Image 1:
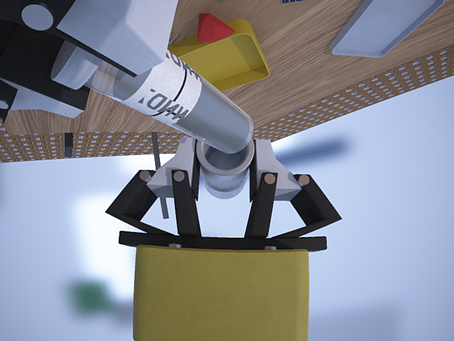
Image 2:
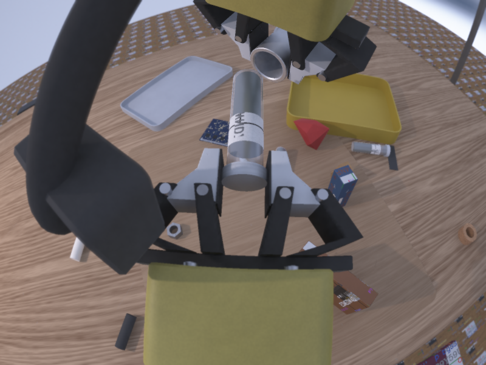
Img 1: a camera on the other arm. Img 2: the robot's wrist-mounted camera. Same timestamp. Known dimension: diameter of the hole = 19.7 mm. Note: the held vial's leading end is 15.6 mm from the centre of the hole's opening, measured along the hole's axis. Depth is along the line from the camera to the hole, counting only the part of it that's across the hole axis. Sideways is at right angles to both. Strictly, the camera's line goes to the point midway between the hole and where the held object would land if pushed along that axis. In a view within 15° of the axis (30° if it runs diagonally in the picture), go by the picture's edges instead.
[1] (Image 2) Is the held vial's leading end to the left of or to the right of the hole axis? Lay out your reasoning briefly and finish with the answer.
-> Tip at (248, 78), hole at (267, 65)
Gap along the axis ≈ 15.6 mm
Pushed straight in, it lands at (262, 63)
Its miss has a component of 5.0 px to the left
Scale that way ≈ 1.67 px/mm
Offset = 5.0 / 1.67 = 3.0 mm
Answer: Left
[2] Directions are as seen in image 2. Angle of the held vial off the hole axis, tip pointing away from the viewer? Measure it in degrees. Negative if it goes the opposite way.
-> +18
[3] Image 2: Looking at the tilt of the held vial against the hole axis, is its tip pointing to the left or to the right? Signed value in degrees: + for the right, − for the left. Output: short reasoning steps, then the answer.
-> Tip at (248, 78)
50 mm back along its center line: (245, 155)
If it were straight, that would be at (190, 141)
The difference has a component of 48.8 px to the right
At about 2.1 px/mm, that's 48.8 / 2.1 = 23.2 mm
Its tail end leans asin(23.2 / 50) = 28° that way, so its tip points to the left
Answer: -28
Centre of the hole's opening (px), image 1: (225, 147)
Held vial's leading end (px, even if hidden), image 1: (234, 132)
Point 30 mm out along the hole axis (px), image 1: (226, 113)
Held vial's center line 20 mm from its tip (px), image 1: (202, 111)
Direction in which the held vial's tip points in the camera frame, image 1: [0.52, 0.20, 0.83]
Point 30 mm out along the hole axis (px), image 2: (238, 96)
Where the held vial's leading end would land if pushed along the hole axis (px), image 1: (233, 147)
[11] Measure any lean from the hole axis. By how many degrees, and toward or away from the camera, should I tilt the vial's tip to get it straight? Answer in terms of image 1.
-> 4 degrees, toward the camera.
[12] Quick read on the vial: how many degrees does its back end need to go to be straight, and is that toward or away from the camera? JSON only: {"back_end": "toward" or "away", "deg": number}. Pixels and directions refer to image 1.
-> {"back_end": "away", "deg": 4}
